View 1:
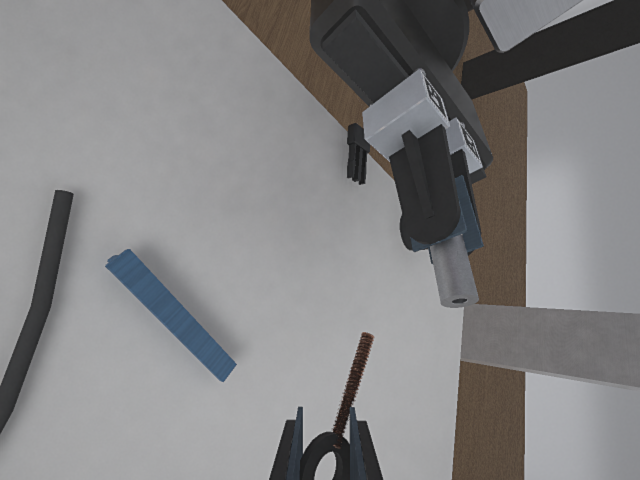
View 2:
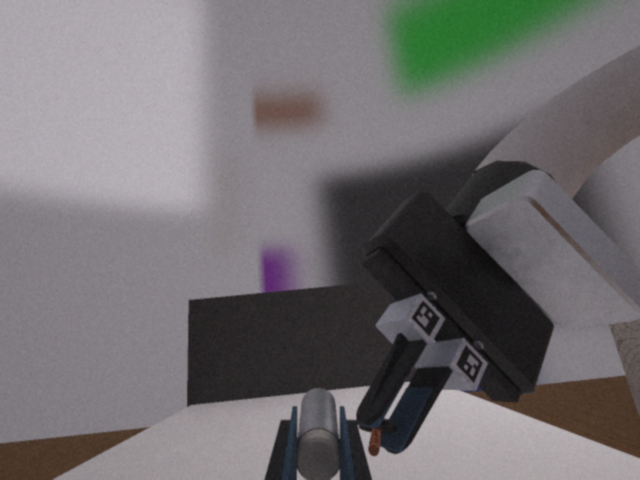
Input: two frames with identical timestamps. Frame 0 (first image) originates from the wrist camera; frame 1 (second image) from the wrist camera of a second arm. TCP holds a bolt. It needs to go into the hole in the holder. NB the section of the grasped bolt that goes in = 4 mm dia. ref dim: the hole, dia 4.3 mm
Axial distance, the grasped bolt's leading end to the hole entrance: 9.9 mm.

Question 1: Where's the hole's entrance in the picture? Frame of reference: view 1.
(459, 301)
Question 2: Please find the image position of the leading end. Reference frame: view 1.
(368, 334)
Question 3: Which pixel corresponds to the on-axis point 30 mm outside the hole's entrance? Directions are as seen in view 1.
(485, 414)
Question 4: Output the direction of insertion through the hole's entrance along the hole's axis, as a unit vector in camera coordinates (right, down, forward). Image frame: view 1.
[0.01, -0.85, 0.53]
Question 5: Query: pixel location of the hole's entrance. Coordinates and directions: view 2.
(318, 405)
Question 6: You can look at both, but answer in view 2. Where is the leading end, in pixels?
(373, 450)
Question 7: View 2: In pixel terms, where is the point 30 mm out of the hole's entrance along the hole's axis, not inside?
(318, 367)
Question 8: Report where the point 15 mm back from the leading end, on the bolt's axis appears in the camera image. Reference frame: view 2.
(375, 437)
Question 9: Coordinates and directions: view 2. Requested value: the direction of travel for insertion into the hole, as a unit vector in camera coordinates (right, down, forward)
[0.00, 0.01, -1.00]
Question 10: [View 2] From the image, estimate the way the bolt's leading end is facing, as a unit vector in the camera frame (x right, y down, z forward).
[-0.20, -0.28, -0.94]
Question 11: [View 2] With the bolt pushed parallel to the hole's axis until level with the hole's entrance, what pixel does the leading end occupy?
(378, 470)
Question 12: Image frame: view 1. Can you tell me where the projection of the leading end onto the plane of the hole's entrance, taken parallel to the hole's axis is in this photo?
(366, 301)
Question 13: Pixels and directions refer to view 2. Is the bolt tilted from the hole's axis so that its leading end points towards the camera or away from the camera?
towards
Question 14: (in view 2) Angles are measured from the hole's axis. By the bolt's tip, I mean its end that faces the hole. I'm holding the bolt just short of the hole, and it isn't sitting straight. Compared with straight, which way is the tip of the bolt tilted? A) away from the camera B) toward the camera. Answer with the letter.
B
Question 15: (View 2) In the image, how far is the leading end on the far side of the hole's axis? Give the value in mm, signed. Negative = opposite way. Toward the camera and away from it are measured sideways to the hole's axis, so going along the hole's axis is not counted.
23.0
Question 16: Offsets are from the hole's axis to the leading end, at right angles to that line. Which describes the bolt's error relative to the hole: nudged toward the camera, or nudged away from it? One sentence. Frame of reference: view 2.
It's nudged away from the camera.
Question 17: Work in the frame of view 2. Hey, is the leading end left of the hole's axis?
no
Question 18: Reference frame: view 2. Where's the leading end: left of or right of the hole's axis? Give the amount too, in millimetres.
15.6 mm right
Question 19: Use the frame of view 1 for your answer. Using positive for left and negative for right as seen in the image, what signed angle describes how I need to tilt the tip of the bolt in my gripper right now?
21°
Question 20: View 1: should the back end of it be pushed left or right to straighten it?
right
